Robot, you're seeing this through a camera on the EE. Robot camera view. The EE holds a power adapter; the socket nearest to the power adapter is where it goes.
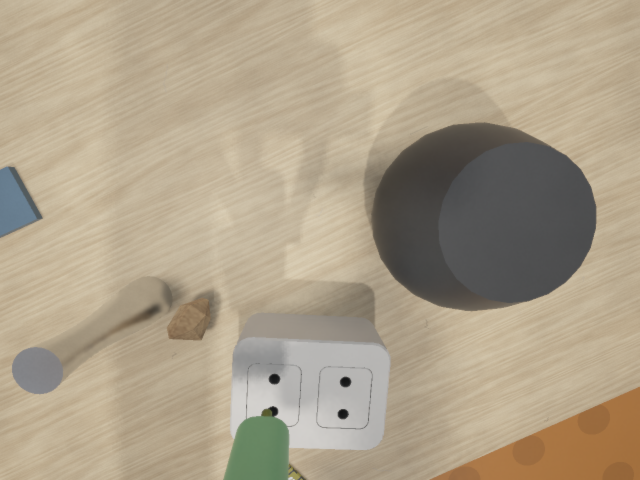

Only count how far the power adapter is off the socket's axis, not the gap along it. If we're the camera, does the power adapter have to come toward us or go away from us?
away from us
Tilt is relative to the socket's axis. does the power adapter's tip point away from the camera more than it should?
yes
